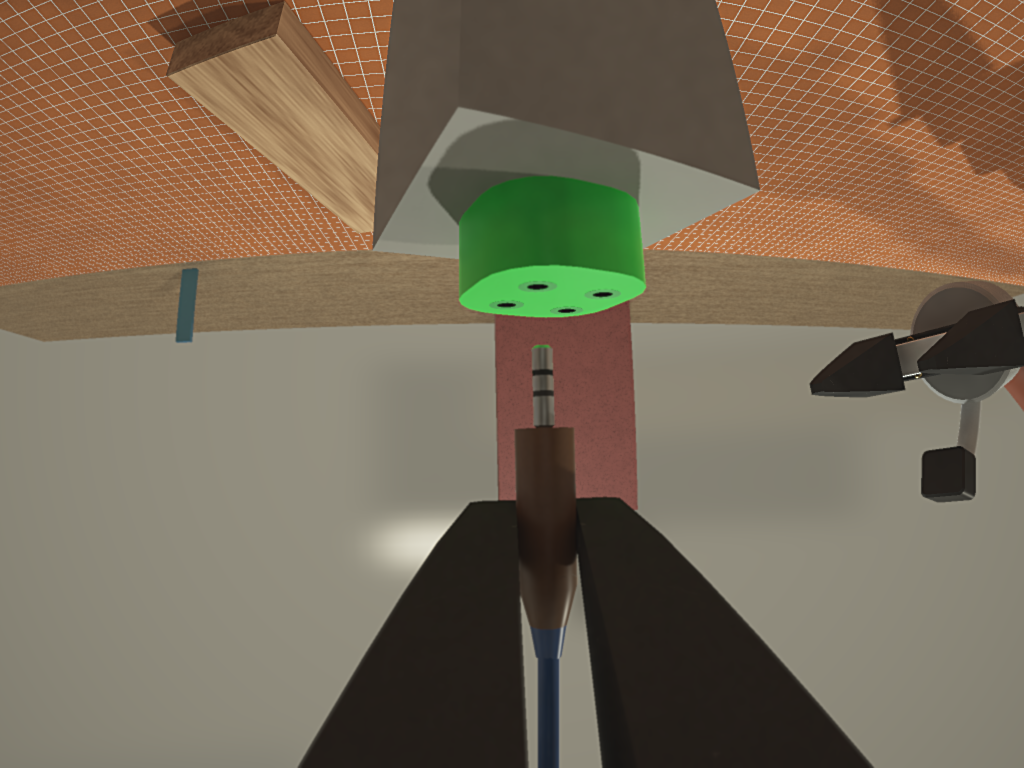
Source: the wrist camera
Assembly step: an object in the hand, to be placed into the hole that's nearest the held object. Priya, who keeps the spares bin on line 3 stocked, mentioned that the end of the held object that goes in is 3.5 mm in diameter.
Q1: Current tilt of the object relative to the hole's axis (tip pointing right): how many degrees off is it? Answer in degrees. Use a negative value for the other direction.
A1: 0.0
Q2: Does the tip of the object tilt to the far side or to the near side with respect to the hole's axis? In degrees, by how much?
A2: 0.0°
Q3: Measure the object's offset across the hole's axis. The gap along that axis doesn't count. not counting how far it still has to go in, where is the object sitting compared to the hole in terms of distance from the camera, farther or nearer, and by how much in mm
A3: nearer, 3 mm
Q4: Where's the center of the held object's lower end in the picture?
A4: x=541, y=346
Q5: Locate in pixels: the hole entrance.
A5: x=537, y=286
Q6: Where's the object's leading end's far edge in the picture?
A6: x=541, y=347
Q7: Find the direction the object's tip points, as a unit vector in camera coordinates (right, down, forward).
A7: [-0.02, -0.99, 0.11]
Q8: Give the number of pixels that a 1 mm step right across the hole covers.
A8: 5.6
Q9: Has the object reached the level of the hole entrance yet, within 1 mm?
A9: No
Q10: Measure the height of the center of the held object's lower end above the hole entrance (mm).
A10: 11 mm
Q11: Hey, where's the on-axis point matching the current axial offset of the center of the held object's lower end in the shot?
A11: x=539, y=348
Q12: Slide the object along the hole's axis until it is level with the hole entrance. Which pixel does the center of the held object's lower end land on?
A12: x=539, y=282
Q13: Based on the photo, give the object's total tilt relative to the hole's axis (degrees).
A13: 0.0°
